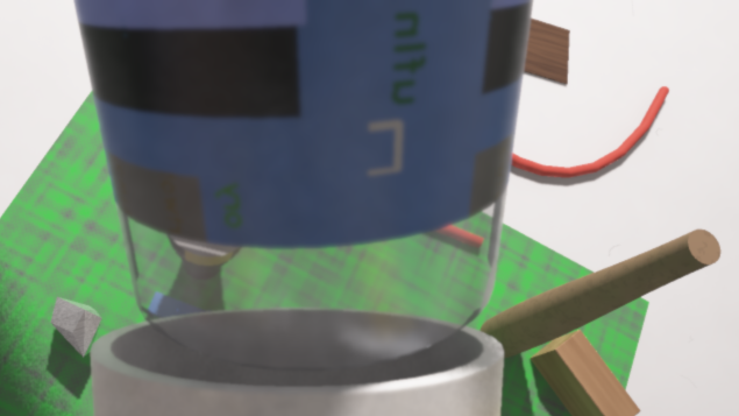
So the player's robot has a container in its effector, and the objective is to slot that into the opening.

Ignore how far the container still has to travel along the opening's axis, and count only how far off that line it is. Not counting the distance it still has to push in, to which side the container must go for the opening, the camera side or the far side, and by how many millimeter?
To the camera side, 2 mm.
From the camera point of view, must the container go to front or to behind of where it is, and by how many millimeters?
To front, 2 mm
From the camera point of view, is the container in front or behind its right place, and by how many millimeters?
Behind, 2 mm
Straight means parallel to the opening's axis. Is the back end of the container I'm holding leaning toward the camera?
Yes.
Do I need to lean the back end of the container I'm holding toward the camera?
No.
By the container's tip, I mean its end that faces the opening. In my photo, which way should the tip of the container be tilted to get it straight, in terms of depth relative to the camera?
Toward the camera
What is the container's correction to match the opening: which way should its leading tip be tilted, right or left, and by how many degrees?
Left, 2 degrees
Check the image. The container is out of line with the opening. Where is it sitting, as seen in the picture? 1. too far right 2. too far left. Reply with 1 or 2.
1
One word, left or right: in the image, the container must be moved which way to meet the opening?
left
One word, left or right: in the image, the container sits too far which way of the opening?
right
